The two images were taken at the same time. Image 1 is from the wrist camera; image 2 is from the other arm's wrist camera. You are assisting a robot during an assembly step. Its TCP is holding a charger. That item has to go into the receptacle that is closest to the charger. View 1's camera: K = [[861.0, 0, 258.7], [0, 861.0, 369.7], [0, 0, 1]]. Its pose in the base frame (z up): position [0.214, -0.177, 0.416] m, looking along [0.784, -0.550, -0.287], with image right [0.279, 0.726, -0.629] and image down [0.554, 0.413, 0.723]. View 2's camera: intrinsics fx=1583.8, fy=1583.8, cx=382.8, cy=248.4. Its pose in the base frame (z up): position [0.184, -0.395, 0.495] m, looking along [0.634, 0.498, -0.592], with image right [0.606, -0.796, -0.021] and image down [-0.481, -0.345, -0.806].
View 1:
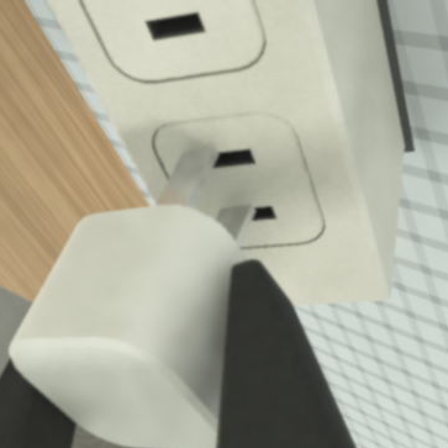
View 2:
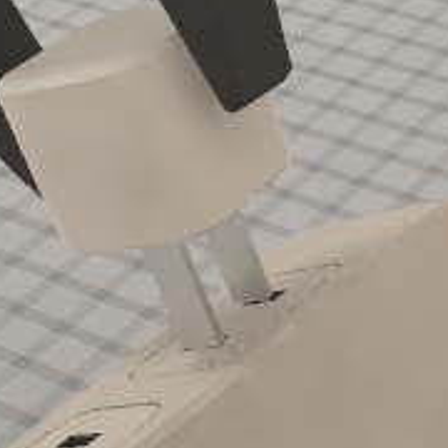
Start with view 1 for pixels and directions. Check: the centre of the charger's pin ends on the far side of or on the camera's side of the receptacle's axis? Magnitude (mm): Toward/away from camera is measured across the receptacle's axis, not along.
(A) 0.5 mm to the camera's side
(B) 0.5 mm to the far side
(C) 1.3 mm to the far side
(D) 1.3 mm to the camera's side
D
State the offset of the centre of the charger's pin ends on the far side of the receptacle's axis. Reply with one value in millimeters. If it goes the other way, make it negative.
-1.3
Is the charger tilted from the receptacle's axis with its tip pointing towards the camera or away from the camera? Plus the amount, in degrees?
towards, 4 degrees
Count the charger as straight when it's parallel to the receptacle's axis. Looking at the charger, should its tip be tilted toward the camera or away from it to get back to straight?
away
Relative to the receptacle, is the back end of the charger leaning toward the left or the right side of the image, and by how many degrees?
Toward the left side, 9 degrees
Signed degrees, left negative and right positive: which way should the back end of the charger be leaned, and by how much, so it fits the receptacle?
+9°
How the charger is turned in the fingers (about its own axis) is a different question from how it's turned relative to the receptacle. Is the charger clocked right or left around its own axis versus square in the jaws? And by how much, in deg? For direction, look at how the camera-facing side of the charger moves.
right, 1 degree
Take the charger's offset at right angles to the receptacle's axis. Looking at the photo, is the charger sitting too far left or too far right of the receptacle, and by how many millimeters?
Too far left, 3.6 mm
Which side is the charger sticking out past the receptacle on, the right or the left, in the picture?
left
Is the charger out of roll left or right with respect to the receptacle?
left
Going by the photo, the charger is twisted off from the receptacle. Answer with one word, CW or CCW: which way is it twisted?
CCW
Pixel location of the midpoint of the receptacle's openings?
(241, 187)
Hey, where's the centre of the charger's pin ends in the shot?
(220, 180)
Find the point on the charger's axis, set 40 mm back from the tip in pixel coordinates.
(125, 384)
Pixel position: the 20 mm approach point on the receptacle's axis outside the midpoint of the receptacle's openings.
(219, 281)
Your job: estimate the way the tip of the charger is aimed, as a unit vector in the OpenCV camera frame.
[0.31, -0.82, 0.47]
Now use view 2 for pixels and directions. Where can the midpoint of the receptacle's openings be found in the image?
(235, 320)
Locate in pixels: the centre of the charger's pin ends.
(230, 323)
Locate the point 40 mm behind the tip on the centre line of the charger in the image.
(121, 59)
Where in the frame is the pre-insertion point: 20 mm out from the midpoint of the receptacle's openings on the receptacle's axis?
(169, 196)
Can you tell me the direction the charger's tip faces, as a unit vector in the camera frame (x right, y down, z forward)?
[0.32, 0.87, 0.37]
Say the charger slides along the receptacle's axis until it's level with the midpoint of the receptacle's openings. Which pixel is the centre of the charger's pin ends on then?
(233, 328)
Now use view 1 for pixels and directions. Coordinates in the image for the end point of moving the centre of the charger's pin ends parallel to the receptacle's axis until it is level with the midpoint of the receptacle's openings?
(221, 176)
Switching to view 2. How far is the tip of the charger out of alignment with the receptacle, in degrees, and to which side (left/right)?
5 degrees, left
